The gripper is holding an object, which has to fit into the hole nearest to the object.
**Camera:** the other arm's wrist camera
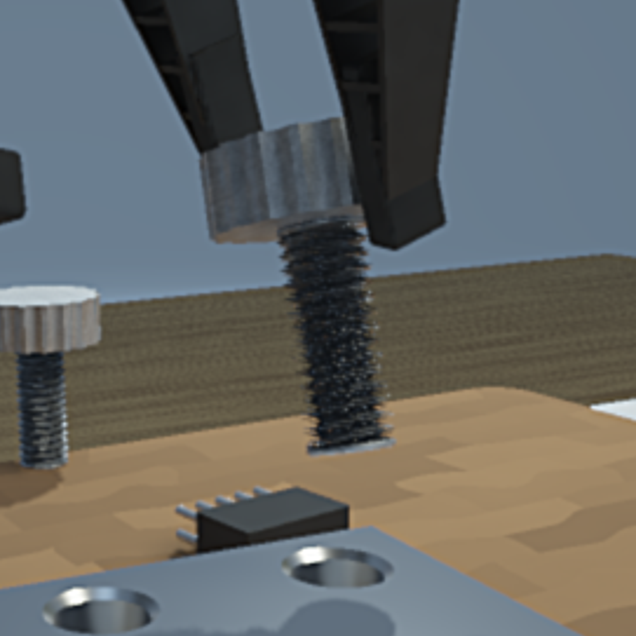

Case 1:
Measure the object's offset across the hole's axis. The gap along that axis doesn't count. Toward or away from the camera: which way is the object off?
Toward the camera

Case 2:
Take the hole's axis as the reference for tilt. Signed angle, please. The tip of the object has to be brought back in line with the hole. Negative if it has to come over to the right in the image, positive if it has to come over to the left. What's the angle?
8.6°

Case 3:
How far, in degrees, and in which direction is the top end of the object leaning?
8.6° to the left

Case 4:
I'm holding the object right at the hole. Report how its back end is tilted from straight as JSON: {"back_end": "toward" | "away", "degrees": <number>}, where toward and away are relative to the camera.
{"back_end": "away", "degrees": 12.7}

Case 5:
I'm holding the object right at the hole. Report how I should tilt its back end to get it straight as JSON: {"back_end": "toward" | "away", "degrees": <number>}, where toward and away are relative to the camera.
{"back_end": "toward", "degrees": 12.7}

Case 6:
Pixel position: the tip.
[351, 450]

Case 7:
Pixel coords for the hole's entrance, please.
[337, 567]

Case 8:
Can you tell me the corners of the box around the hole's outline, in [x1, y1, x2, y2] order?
[290, 551, 384, 584]

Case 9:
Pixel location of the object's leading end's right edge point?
[394, 445]

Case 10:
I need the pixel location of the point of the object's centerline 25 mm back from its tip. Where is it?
[335, 336]

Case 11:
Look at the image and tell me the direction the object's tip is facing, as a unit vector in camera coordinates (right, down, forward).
[0.13, 0.99, -0.03]

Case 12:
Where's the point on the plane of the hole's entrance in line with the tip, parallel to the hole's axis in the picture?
[349, 574]
